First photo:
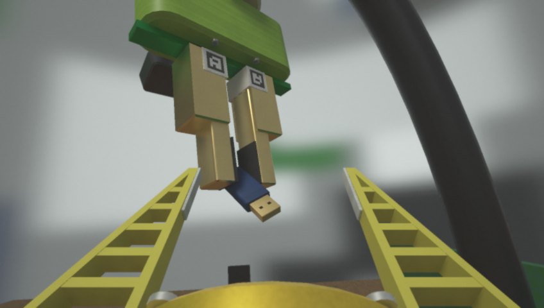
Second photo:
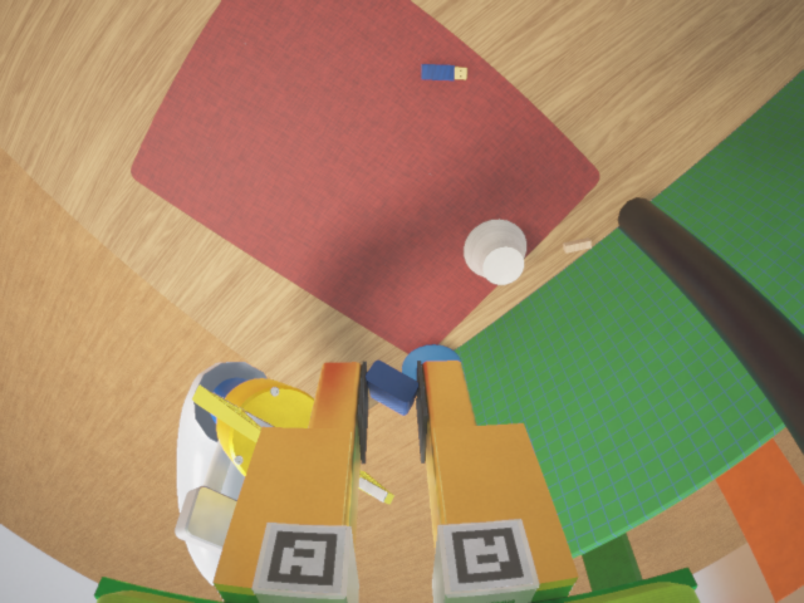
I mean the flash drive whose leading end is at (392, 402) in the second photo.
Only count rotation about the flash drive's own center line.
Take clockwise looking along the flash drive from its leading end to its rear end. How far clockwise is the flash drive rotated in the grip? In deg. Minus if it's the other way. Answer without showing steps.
-31

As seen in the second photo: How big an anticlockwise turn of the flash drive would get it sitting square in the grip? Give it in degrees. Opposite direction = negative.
31

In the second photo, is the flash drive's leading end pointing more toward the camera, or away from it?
Away

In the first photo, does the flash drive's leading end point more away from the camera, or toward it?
Toward

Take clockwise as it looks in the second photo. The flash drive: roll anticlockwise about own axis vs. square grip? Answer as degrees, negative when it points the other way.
-31

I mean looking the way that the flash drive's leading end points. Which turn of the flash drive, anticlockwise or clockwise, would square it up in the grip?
Anticlockwise
